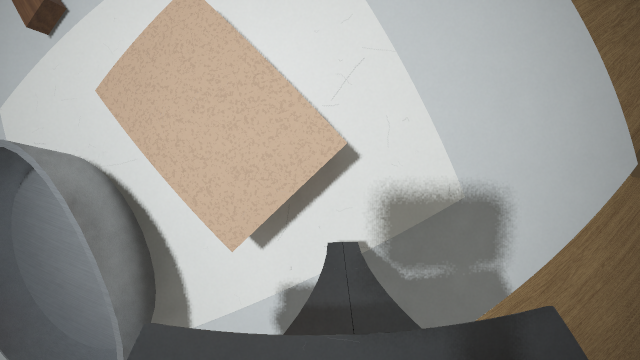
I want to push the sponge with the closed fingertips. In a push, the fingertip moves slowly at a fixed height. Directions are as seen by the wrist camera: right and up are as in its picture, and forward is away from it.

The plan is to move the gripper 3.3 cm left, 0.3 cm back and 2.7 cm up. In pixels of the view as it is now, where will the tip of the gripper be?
(266, 185)

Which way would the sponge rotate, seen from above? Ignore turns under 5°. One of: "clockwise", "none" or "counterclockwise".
none
